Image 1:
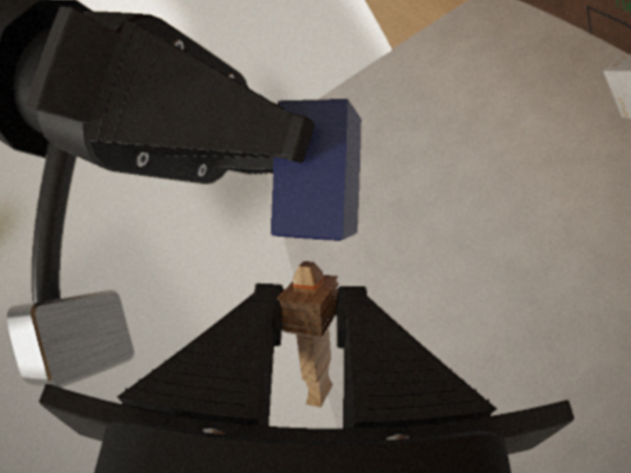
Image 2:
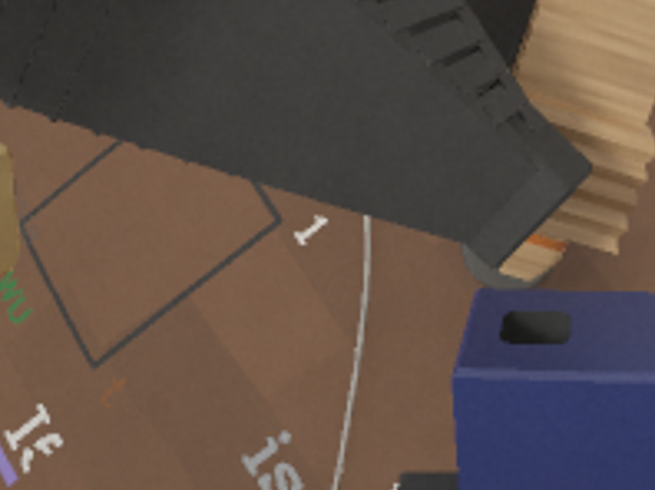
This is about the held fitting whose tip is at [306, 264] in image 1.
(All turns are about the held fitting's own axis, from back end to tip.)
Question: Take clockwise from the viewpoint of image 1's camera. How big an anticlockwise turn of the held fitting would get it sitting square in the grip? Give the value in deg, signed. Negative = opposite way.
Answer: +20
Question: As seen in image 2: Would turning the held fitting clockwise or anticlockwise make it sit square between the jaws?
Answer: Clockwise
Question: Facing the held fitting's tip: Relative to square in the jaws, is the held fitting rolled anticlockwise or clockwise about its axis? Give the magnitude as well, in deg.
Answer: 20 deg clockwise
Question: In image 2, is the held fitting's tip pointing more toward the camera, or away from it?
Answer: Away
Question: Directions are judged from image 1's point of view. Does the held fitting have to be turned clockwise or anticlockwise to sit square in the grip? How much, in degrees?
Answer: 20 deg anticlockwise
